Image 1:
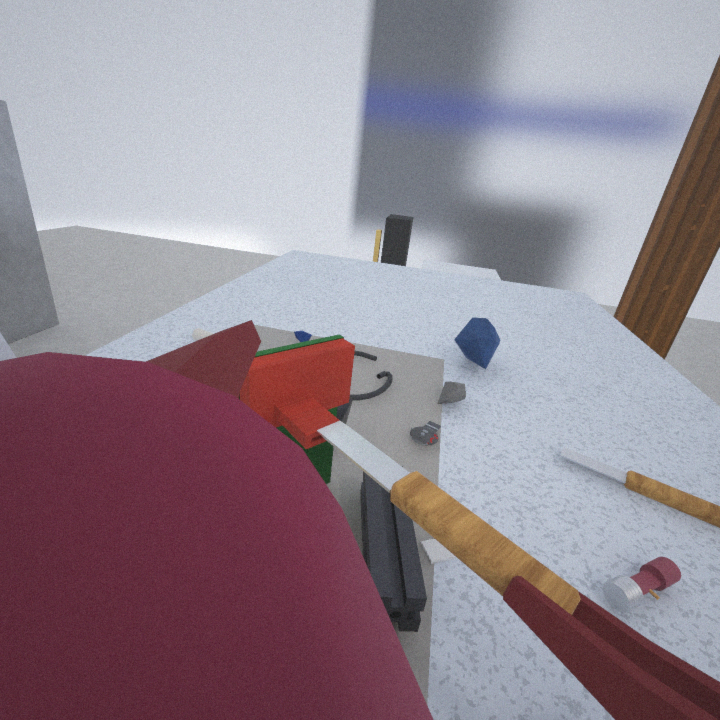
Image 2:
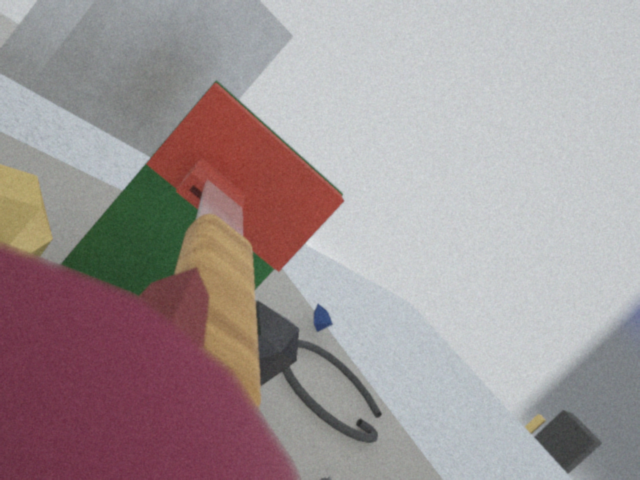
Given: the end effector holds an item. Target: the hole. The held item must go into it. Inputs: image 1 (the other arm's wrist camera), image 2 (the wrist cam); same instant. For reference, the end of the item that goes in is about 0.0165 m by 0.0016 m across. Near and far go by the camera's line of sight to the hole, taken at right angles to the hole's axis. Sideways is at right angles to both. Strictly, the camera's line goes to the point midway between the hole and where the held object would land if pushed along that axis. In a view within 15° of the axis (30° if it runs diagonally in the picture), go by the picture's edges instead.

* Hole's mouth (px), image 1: (324, 435)
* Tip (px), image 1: (328, 425)
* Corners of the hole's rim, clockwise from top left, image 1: (311, 438), (337, 428), (336, 432), (311, 442)
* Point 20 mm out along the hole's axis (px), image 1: (346, 455)
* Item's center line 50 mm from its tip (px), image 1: (393, 477)
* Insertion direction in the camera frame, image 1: [-0.63, -0.40, 0.66]
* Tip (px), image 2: (224, 194)
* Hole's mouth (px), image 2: (209, 202)
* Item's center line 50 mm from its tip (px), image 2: (219, 236)
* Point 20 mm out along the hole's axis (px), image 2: (204, 216)
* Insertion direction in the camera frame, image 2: [-0.09, -0.29, 0.95]
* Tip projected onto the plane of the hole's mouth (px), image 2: (224, 194)
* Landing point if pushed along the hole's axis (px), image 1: (328, 425)
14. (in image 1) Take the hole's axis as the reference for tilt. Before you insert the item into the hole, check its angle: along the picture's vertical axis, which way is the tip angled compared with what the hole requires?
Down
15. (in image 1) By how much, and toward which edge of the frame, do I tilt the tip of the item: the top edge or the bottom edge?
2° toward the top edge
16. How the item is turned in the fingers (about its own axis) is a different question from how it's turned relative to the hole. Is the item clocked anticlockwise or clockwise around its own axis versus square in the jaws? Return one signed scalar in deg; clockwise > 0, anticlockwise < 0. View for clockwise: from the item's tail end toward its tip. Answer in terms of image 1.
-28
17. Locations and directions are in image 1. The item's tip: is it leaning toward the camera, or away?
toward
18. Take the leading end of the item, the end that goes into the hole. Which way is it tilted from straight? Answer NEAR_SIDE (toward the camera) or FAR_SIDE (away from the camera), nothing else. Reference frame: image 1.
NEAR_SIDE
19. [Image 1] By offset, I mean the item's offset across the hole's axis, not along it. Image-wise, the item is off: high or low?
High
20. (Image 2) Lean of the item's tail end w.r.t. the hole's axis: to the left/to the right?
Right
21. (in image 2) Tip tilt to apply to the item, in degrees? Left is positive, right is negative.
-2°
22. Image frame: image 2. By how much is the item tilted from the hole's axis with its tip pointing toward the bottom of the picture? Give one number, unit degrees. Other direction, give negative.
-2
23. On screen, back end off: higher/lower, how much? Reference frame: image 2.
Lower, 2°
